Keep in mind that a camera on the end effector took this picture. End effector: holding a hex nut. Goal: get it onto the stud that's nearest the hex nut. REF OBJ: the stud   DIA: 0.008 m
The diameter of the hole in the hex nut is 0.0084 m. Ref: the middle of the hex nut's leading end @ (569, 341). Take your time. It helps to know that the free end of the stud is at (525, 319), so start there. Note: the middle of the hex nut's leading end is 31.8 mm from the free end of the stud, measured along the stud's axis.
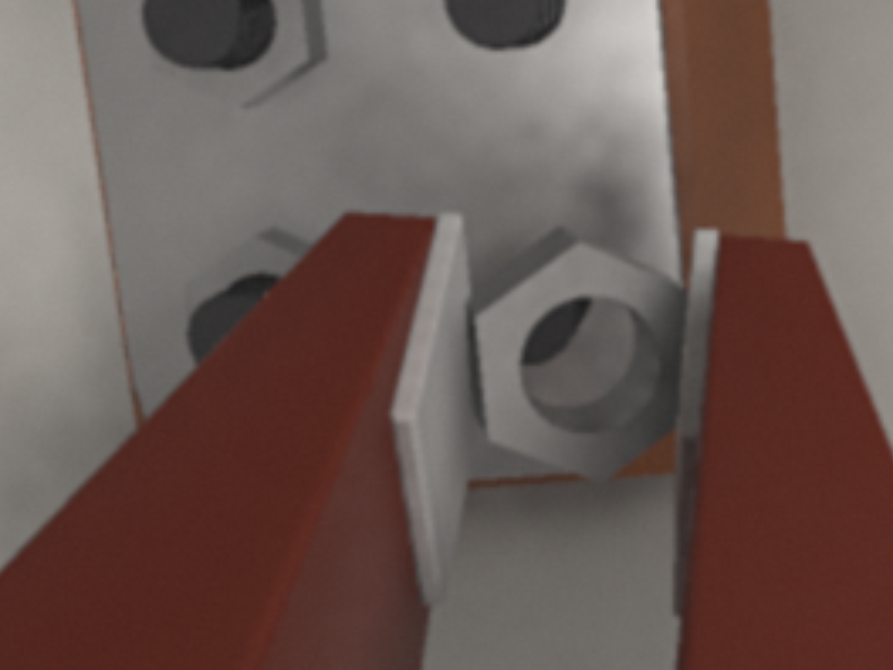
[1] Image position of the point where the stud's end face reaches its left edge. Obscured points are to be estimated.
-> (478, 320)
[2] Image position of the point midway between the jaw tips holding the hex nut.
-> (583, 320)
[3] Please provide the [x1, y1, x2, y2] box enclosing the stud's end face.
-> [478, 272, 573, 366]
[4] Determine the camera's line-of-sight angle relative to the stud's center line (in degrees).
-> 12
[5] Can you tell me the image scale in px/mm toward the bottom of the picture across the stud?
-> 12.2
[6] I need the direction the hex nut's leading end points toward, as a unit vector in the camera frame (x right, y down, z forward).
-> [-0.33, -0.23, 0.92]
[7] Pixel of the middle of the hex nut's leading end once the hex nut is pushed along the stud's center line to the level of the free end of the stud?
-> (613, 271)
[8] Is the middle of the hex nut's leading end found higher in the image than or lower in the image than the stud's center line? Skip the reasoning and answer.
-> higher
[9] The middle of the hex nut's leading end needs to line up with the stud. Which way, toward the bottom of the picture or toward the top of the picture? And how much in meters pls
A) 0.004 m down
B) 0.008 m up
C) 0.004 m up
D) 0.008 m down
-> A
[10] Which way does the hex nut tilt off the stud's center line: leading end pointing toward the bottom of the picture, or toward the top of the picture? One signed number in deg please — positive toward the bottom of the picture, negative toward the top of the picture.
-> -2
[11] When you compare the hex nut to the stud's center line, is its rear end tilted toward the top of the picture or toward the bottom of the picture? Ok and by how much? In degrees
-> 2° down
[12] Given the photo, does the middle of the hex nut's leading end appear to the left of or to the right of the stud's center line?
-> right
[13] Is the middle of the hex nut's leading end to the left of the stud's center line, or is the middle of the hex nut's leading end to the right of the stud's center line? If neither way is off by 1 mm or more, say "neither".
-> right
